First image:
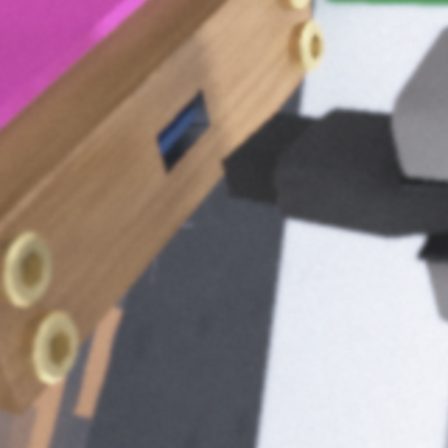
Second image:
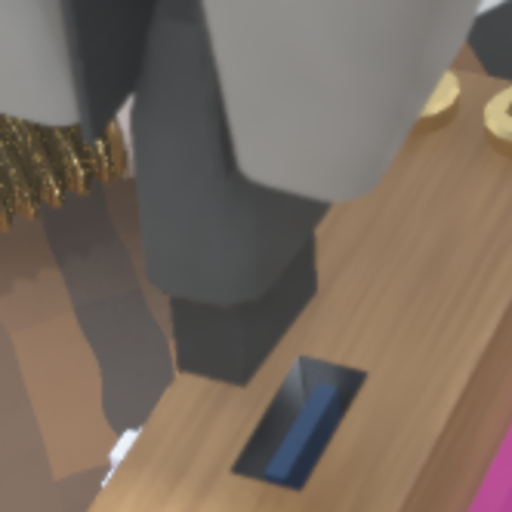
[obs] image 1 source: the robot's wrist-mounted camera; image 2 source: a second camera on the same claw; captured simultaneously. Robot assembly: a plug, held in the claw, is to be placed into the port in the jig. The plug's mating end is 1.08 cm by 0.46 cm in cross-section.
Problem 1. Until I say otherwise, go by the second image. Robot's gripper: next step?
Tilt the plug's back end 4 degrees left and 7 degrees towards the camera, pivoting on its tip. Move the plug 2 mm right and 1 mm towards the camera. Then slide it straight in.

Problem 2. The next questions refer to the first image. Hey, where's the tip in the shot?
(251, 153)

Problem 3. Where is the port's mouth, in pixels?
(184, 131)

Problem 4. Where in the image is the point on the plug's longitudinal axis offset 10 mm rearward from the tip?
(337, 165)

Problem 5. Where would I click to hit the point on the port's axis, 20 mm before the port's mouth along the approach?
(364, 138)

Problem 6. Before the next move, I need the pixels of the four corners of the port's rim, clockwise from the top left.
(201, 87), (211, 125), (166, 176), (155, 136)

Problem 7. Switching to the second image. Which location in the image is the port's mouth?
(300, 421)

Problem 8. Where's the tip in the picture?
(249, 333)

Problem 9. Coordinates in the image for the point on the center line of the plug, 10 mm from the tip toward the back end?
(239, 198)

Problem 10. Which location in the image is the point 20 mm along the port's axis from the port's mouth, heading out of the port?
(267, 185)

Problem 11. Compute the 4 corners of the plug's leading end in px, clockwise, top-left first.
(252, 278), (318, 294), (245, 391), (176, 373)

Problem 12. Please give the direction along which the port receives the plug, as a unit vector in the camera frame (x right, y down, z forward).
[0.03, 0.65, 0.76]

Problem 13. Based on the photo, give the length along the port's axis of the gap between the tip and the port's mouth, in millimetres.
7

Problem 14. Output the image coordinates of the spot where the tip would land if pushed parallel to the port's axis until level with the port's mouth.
(262, 413)

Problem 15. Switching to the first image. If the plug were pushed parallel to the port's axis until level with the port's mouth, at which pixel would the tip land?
(190, 149)

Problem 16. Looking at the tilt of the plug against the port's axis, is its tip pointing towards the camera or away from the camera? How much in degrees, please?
7 degrees away

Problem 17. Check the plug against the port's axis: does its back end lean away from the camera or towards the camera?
towards

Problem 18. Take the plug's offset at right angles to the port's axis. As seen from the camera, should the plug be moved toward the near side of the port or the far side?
near

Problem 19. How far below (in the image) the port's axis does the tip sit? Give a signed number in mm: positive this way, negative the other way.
2
